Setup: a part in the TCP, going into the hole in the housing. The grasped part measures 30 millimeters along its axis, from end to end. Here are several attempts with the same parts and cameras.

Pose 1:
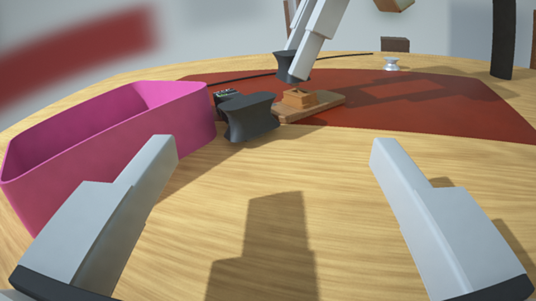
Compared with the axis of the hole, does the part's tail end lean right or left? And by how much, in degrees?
0.0°
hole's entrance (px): (299, 91)
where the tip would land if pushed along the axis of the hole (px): (293, 90)

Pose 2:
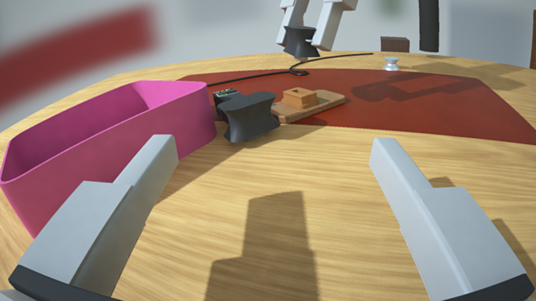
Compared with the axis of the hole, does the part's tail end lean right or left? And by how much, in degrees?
6.8° right
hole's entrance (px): (299, 91)
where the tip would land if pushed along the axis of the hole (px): (303, 89)

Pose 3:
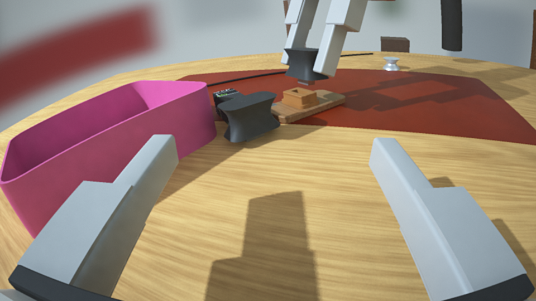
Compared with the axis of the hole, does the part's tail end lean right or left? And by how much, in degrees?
3.6° right
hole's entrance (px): (299, 91)
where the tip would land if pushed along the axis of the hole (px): (306, 94)
